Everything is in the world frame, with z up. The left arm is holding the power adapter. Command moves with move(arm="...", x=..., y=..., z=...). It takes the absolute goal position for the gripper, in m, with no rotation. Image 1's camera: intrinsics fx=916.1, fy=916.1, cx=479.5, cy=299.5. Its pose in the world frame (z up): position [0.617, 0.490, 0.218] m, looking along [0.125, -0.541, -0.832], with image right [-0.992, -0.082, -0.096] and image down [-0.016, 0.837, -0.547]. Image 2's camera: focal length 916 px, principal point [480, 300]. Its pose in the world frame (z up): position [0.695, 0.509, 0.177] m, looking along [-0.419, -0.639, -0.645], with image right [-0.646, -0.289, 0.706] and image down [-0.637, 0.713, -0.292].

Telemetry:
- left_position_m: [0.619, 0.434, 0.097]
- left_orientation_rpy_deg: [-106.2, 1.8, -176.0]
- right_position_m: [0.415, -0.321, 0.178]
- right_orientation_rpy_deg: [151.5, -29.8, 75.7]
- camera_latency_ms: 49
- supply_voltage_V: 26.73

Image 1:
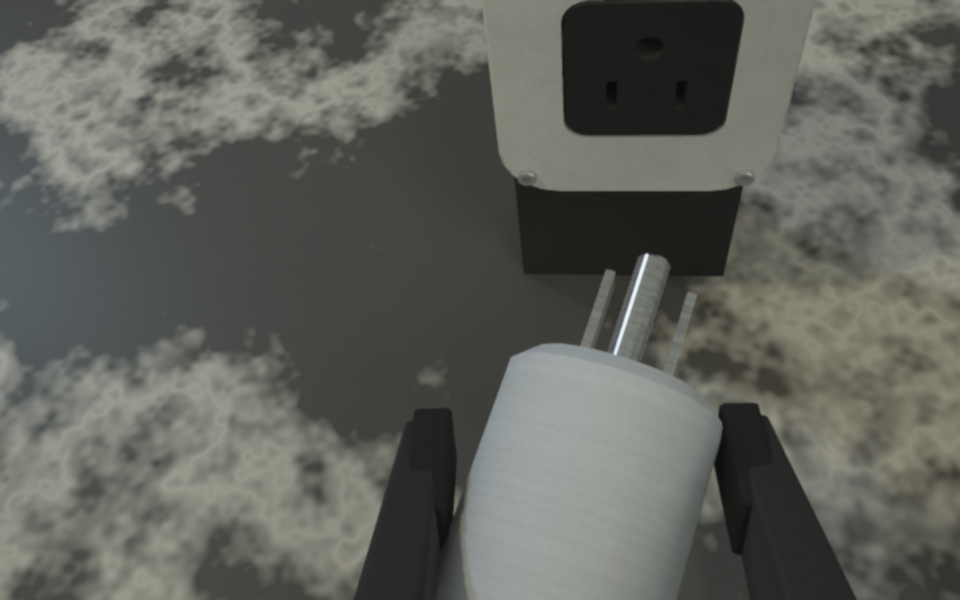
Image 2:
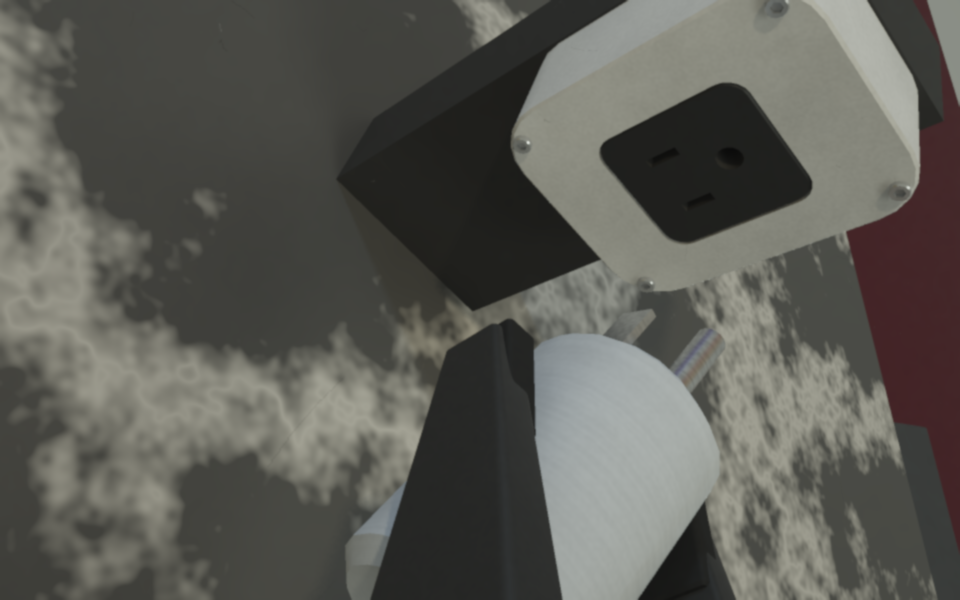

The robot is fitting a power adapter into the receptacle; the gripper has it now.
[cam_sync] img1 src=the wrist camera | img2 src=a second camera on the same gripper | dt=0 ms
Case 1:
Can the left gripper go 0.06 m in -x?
move(arm="left", x=0.559, y=0.434, z=0.097)
